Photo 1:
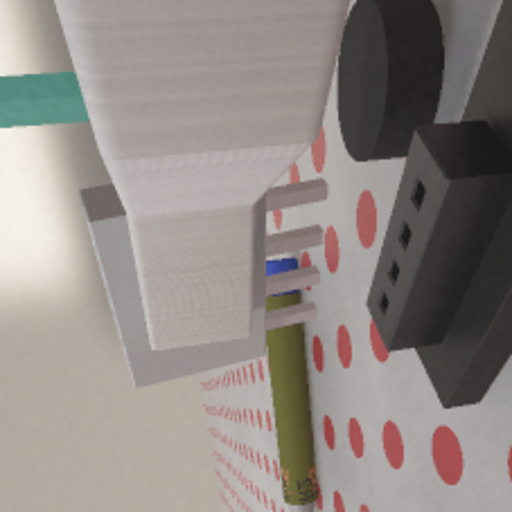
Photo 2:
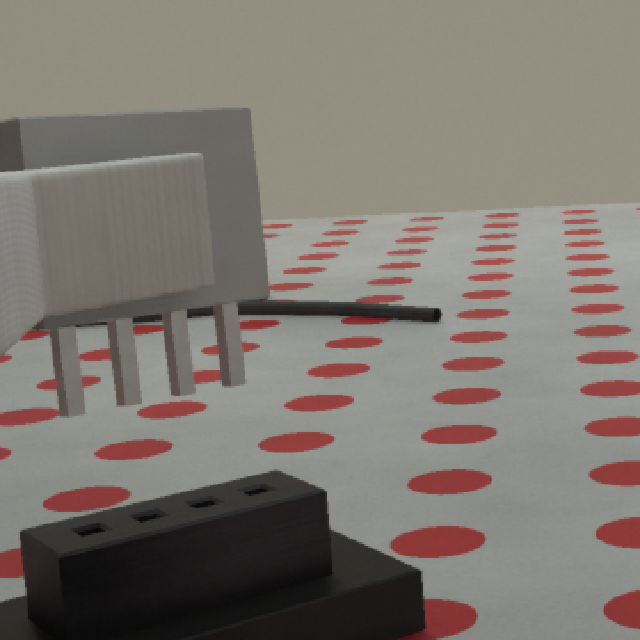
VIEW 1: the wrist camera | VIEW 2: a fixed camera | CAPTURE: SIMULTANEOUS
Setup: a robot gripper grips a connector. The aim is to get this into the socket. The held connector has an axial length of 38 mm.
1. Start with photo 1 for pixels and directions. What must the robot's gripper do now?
Tilt the connector's rear end 5° up in the image and 4° farther from the camera, pivoting on its leading end. Roll it 6° clockwise, as seen from its rear end. Move the connector 1.4 mm down in the image and 0.7 mm farther from the camera. Then push it straight in.
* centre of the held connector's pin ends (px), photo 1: [319, 255]
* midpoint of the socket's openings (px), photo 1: [398, 253]
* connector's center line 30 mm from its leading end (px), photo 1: [155, 291]
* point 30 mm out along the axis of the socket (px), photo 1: [241, 273]
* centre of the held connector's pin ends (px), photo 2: [156, 399]
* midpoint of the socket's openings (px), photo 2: [176, 508]
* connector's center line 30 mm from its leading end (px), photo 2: [130, 174]
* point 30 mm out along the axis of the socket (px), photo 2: [156, 291]
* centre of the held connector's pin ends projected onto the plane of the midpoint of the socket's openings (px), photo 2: [167, 511]
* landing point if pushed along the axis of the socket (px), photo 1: [400, 245]

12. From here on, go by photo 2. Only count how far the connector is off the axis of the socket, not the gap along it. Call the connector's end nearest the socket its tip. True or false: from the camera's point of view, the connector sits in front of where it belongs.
True

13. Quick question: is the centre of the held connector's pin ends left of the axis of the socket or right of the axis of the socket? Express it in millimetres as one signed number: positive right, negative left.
-1.3

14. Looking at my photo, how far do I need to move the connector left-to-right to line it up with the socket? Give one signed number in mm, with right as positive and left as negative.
+1.3 mm
